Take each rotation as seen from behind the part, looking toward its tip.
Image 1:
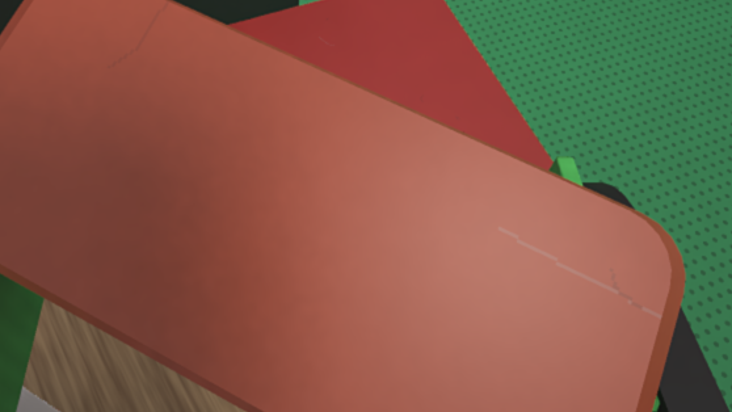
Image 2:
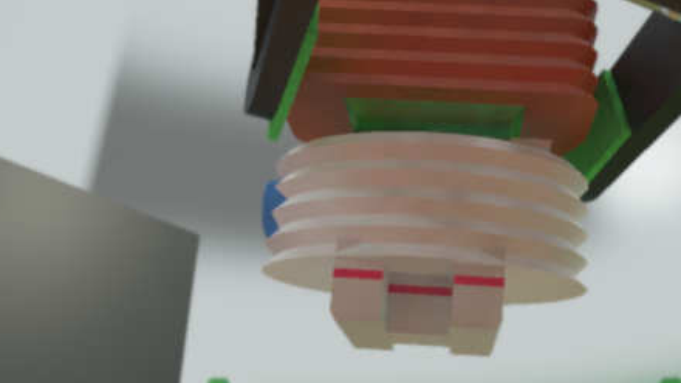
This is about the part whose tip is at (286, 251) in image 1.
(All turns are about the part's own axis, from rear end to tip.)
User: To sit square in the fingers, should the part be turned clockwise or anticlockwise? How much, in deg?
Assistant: 26° anticlockwise
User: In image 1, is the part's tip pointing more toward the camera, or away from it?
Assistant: Away
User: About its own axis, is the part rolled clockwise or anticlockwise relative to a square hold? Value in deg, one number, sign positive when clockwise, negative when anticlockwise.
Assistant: +26
